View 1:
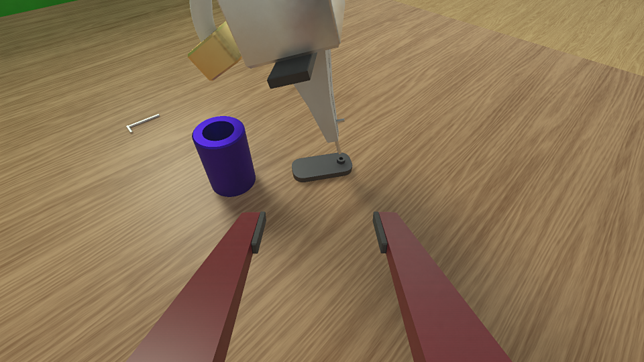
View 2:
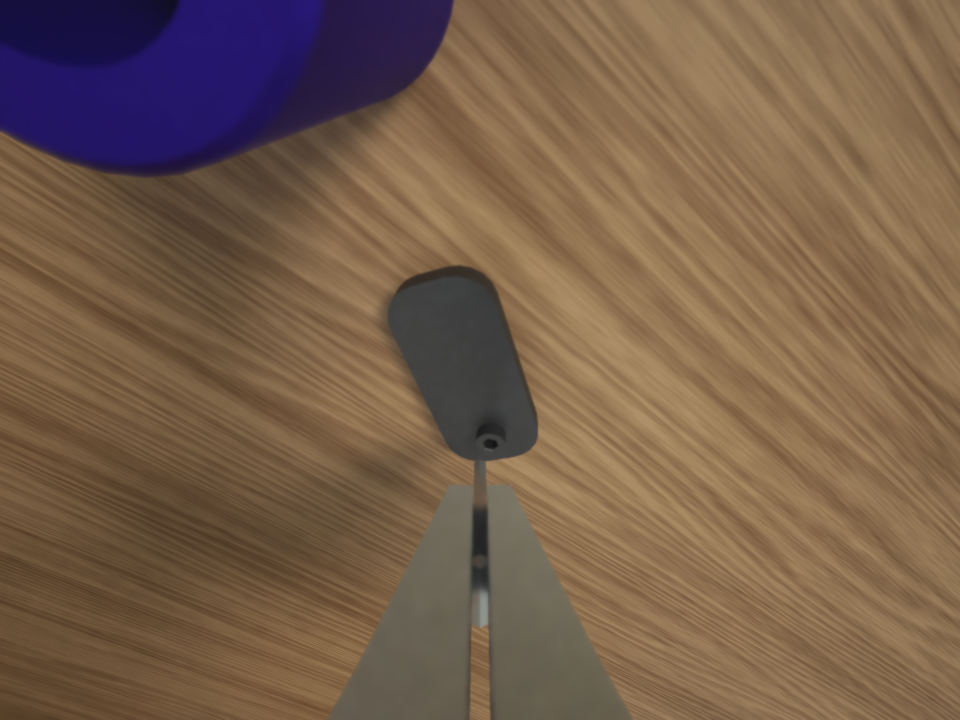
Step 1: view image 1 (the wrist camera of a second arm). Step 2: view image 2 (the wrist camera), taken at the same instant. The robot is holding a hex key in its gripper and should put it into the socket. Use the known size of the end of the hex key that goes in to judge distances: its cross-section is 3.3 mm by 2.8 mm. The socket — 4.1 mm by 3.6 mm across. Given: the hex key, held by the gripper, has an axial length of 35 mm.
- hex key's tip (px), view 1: [339, 153]
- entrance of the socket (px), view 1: [341, 158]
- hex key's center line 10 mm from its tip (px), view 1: [337, 144]
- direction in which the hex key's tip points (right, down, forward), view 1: [0.26, 0.73, 0.63]
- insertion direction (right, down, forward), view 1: [-0.01, 0.68, 0.74]
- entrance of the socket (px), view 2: [490, 444]
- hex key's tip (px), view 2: [480, 464]
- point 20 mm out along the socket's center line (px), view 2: [484, 509]
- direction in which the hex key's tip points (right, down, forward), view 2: [0.00, -0.32, 0.95]
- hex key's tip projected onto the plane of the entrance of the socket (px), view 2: [482, 440]
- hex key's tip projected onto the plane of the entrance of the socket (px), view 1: [339, 159]

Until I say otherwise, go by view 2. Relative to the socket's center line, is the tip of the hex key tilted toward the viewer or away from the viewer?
away

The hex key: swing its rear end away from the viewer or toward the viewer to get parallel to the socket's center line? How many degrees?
away, 16.5°

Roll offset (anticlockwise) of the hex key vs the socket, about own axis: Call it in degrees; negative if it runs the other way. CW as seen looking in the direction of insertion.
-17.1

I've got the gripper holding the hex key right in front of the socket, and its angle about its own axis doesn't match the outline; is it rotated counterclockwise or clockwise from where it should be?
It's rotated 17.1° clockwise from where it should be.

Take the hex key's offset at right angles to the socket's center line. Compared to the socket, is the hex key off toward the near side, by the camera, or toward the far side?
Toward the near side, 1 mm.

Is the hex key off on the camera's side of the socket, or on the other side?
the camera's side

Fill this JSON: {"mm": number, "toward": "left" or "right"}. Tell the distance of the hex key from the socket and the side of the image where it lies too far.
{"mm": 2, "toward": "left"}

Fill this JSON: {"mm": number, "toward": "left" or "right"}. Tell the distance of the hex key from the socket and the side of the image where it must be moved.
{"mm": 2, "toward": "right"}

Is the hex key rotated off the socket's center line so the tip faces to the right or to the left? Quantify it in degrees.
left, 3.8°

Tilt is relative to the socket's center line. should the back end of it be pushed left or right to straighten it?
left

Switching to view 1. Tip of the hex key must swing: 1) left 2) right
1

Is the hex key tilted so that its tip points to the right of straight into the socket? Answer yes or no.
yes

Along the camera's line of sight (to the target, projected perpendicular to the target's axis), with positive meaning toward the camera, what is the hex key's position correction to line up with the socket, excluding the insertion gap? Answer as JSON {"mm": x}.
{"mm": -2}

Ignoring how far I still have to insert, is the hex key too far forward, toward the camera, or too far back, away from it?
It's too far forward.
